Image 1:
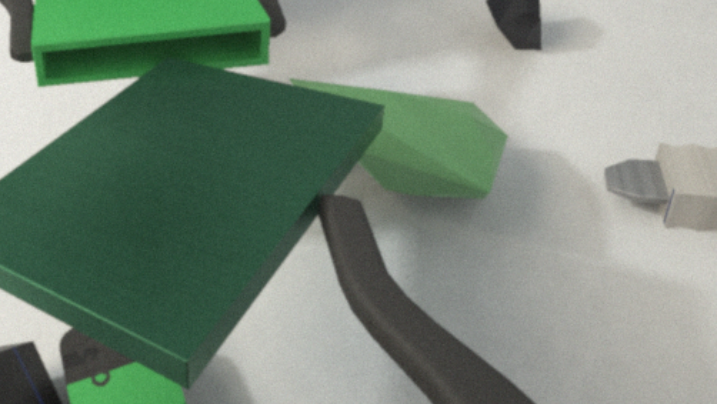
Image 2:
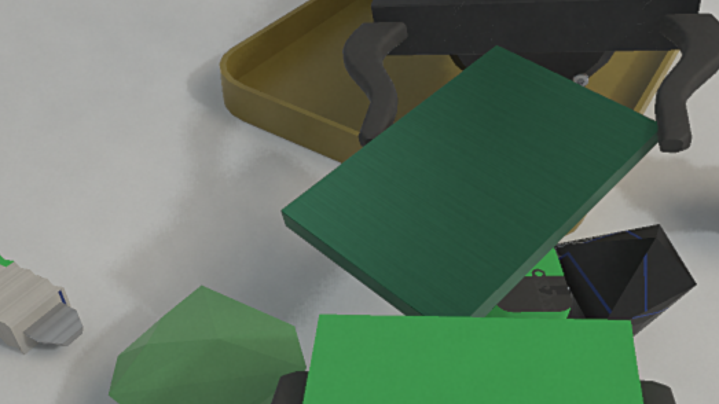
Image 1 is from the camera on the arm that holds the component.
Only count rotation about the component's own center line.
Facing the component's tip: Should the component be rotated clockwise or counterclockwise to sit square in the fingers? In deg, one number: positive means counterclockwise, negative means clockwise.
4.5

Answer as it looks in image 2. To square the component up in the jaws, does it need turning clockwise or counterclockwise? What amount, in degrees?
Counterclockwise, 4.5 degrees
